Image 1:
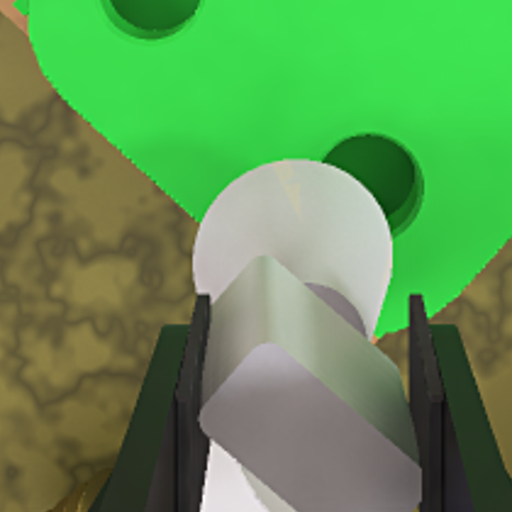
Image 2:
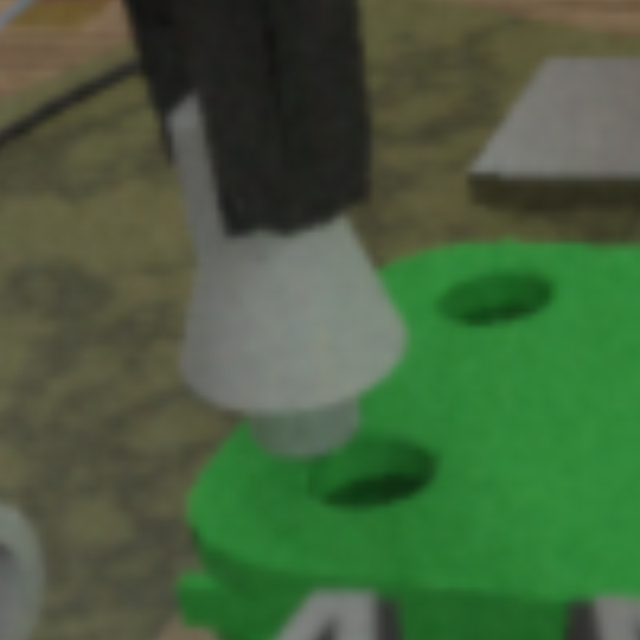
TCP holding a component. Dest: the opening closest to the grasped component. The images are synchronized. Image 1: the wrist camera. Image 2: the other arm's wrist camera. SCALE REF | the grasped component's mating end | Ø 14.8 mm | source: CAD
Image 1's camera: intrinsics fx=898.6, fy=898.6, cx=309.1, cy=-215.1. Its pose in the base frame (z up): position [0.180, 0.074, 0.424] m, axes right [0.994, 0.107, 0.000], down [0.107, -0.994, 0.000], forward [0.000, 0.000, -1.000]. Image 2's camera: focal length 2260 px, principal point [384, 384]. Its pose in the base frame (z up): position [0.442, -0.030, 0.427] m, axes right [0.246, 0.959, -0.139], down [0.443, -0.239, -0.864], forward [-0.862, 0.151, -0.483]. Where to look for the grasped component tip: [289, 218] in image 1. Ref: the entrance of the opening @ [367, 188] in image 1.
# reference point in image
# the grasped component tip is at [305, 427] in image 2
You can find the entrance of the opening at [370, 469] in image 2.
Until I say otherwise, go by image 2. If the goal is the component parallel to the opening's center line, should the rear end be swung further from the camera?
Yes
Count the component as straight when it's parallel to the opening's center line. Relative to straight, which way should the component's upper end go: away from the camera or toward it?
Its upper end should go away from the camera.
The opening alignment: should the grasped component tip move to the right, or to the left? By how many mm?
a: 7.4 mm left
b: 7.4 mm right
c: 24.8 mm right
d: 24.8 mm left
b
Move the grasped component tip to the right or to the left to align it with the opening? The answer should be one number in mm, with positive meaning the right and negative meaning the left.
+7.4
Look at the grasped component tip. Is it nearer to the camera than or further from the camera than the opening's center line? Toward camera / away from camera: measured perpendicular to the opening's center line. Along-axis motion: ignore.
Further
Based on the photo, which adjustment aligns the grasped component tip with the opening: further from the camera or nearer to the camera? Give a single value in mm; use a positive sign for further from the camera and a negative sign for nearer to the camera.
-11.3
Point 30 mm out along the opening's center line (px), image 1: [382, 292]
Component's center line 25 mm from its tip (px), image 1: [299, 309]
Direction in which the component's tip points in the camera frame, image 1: [-0.08, 0.00, 1.00]
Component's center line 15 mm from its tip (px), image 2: [290, 331]
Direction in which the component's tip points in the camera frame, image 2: [0.11, 0.83, 0.55]
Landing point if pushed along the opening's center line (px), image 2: [307, 436]
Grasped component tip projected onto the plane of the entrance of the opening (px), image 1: [289, 214]
